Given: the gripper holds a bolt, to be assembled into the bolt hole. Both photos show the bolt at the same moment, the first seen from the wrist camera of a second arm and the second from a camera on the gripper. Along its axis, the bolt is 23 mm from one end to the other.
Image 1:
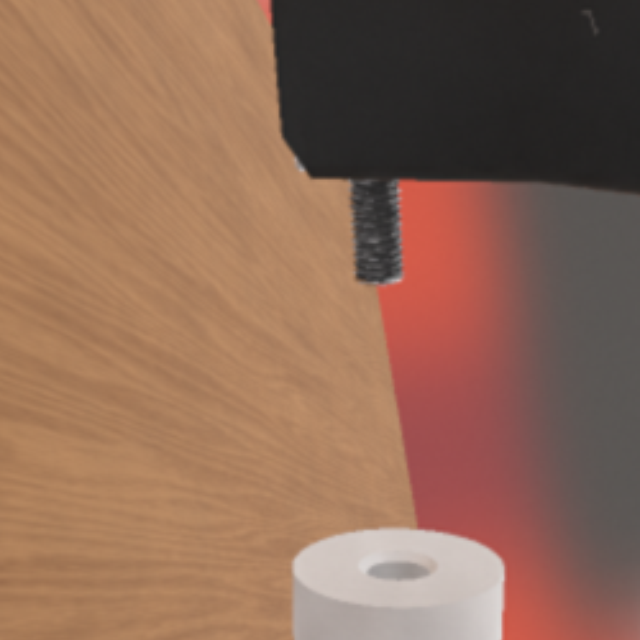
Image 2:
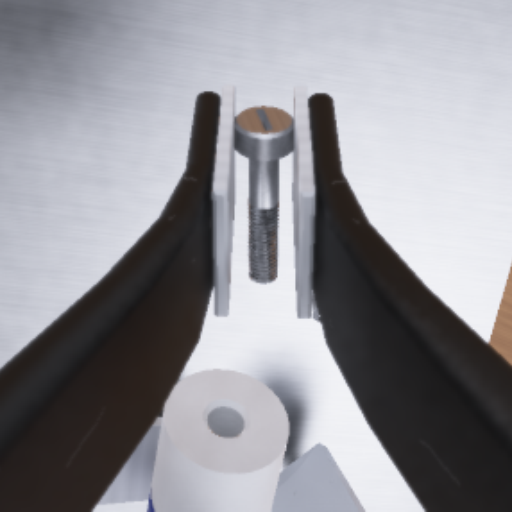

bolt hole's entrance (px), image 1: (398, 565)
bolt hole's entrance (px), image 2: (226, 418)
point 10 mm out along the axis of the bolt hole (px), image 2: (237, 363)
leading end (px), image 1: (378, 278)
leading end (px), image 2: (263, 275)
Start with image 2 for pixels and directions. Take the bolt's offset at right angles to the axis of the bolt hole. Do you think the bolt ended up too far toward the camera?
No
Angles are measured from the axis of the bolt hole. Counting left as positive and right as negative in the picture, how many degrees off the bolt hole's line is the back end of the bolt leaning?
9°
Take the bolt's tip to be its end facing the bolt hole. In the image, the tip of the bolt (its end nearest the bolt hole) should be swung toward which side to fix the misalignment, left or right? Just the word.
left
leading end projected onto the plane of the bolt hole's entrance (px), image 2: (235, 407)
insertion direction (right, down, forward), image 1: [-0.01, 0.93, 0.36]
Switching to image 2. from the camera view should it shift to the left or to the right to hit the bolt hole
to the left
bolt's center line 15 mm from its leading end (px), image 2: (263, 177)
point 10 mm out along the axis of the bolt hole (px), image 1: (399, 450)
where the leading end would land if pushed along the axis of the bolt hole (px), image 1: (376, 557)
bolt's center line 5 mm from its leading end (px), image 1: (375, 214)
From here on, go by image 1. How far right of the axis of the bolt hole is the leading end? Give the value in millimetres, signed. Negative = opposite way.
-2
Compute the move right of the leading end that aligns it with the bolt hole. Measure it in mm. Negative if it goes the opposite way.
2
